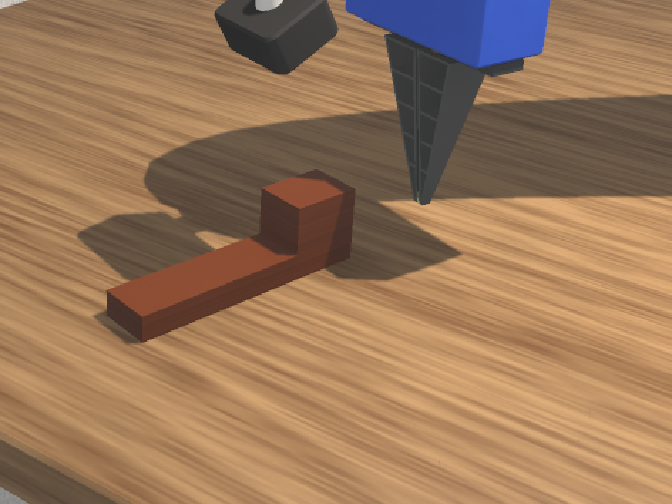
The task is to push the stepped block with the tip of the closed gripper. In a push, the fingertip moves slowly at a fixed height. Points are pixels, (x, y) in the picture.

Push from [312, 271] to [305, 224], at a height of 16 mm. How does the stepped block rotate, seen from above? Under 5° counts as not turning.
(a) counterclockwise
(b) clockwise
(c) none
a
